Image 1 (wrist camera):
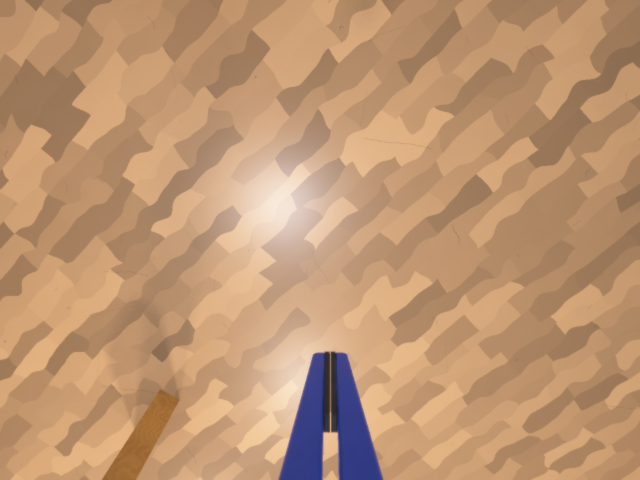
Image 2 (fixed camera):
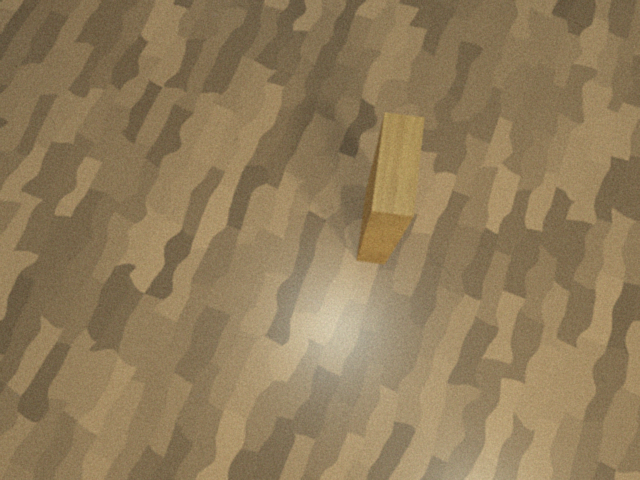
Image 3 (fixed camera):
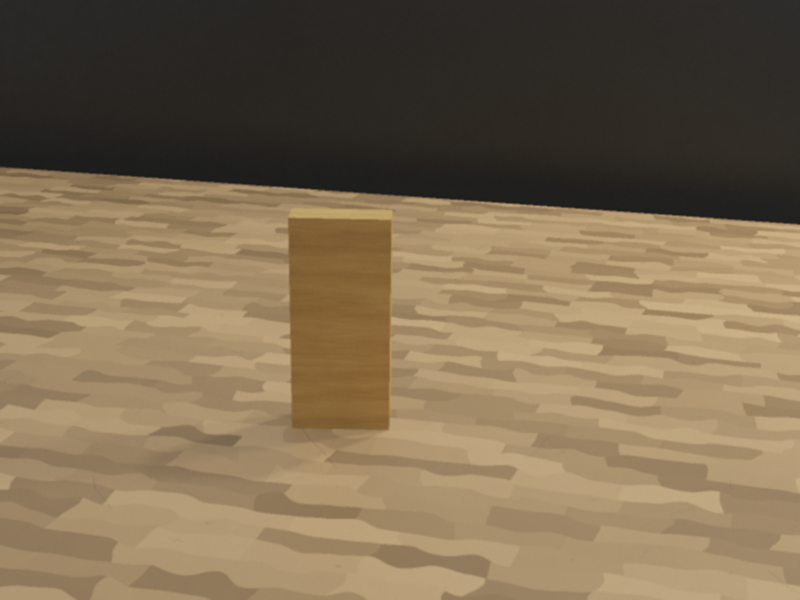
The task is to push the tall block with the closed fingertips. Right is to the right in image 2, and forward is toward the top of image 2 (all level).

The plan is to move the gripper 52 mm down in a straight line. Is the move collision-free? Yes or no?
Yes
